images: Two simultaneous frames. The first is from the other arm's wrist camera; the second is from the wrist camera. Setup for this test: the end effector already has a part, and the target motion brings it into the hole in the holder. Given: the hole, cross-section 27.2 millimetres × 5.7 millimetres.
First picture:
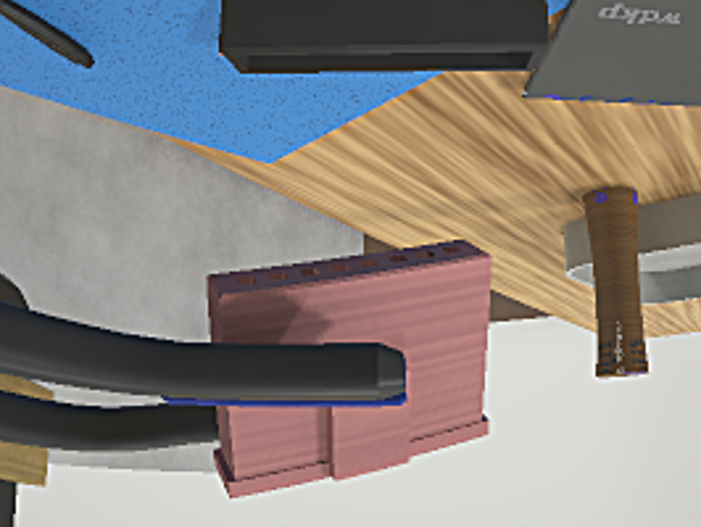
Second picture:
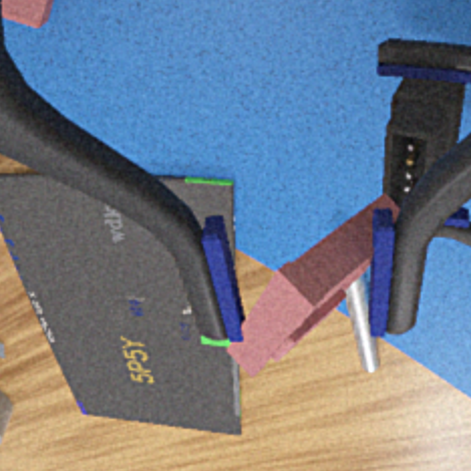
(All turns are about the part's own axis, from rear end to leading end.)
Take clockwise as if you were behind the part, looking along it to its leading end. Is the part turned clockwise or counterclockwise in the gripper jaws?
clockwise
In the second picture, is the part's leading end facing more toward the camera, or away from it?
away
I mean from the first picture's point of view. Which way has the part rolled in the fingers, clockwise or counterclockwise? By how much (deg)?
30 degrees counterclockwise
